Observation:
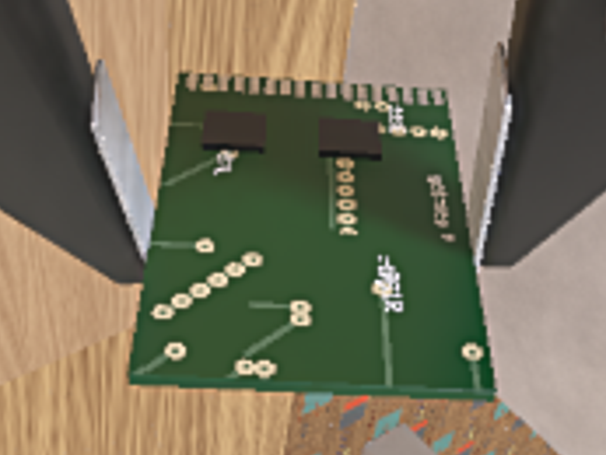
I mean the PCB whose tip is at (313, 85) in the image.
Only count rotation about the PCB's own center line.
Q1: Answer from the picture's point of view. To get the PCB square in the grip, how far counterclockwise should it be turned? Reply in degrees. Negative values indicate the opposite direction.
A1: +7
